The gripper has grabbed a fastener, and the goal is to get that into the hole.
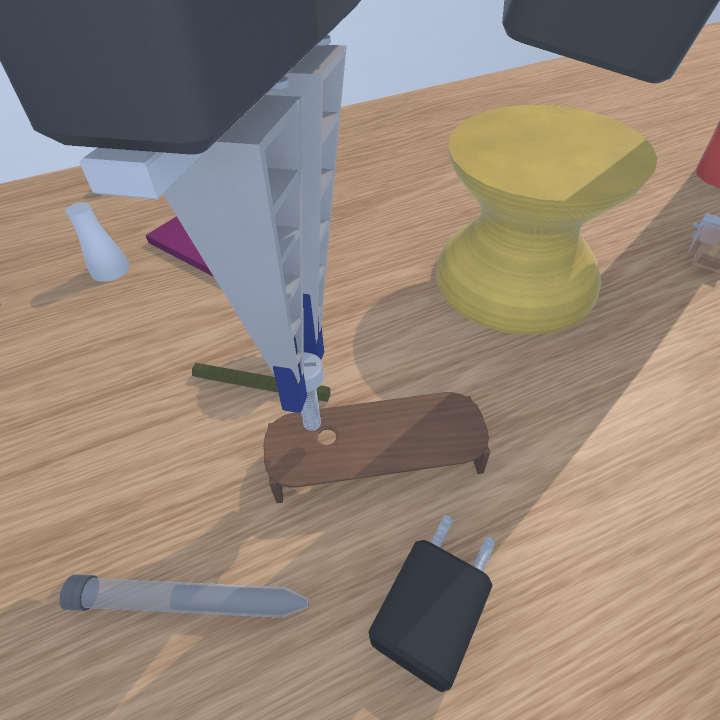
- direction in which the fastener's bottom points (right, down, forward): [0.03, 0.70, 0.72]
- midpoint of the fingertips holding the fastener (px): (304, 379)
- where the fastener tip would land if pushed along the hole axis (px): (315, 437)
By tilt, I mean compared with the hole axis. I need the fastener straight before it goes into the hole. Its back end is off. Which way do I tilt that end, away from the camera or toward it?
Toward the camera.
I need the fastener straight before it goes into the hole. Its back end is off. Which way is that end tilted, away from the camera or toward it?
Away from the camera.
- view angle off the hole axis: 32°
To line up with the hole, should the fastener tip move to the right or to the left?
right
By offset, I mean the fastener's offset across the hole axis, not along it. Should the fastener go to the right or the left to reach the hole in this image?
The right
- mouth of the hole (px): (326, 435)
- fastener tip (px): (312, 423)
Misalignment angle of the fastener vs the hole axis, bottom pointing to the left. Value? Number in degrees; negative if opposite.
+1
